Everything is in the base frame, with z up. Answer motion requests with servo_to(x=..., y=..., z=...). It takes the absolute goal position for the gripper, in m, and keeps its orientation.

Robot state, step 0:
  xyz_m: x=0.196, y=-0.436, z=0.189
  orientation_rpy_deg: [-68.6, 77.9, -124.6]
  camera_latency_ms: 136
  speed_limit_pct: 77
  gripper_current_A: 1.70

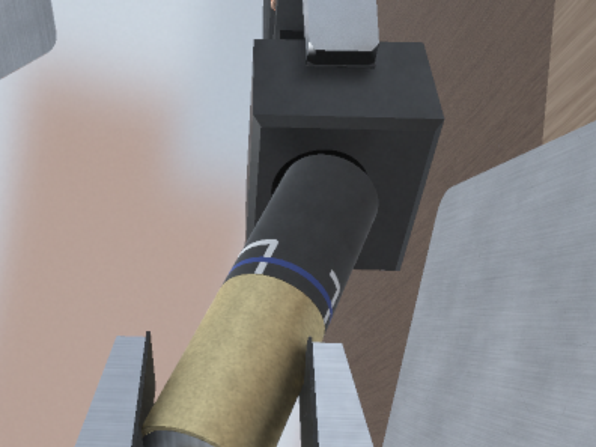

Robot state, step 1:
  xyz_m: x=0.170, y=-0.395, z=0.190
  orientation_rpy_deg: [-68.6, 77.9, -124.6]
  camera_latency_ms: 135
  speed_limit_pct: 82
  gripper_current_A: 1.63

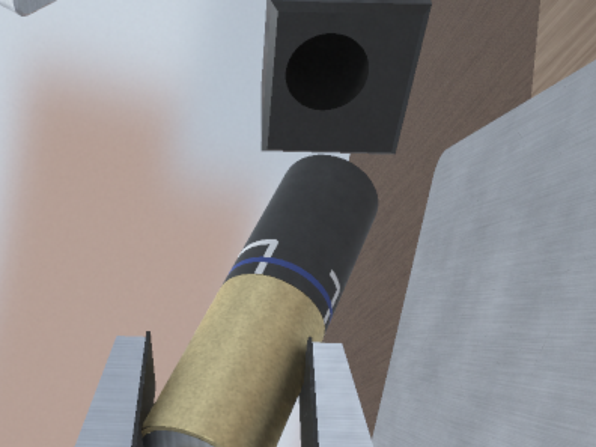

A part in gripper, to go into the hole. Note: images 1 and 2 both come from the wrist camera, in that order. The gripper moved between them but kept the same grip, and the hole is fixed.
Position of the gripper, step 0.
x=0.196, y=-0.436, z=0.189
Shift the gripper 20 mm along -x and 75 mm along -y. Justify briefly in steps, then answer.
Now at x=0.170, y=-0.395, z=0.190
Move by x=-0.020, y=-0.075, z=0.000
x: 0.170 - 0.020 = 0.150
y: -0.395 - 0.075 = -0.470
z: 0.190 + 0.000 = 0.190
So: servo_to(x=0.150, y=-0.470, z=0.190)
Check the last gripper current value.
1.63 A
